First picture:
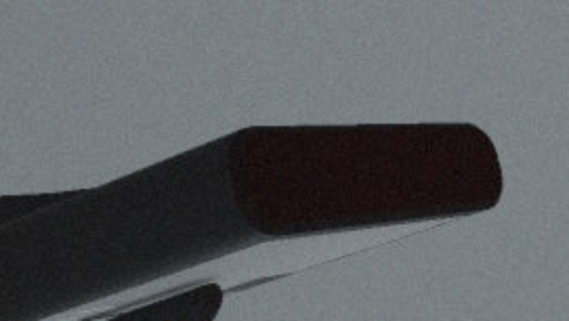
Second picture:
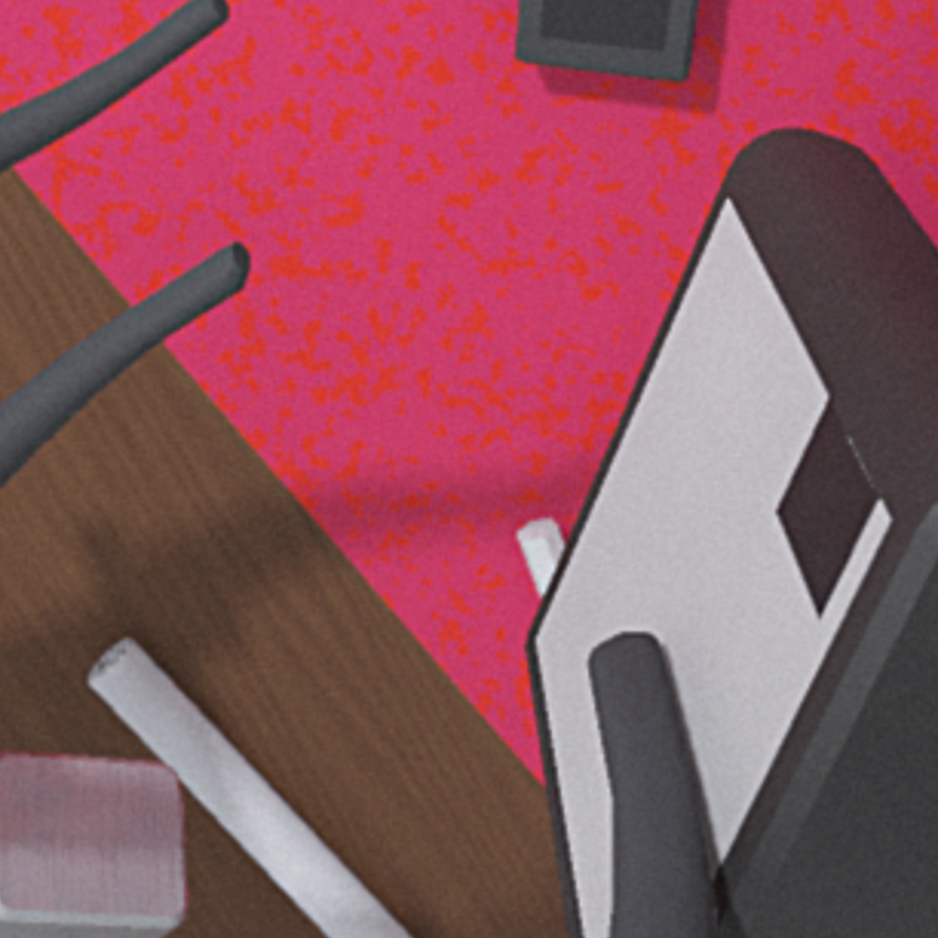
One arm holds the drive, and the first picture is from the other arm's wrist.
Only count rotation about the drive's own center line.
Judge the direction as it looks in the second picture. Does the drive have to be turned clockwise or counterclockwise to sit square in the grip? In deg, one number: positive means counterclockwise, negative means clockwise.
19.3
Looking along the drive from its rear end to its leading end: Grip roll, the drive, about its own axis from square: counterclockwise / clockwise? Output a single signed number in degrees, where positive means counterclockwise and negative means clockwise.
-19.3
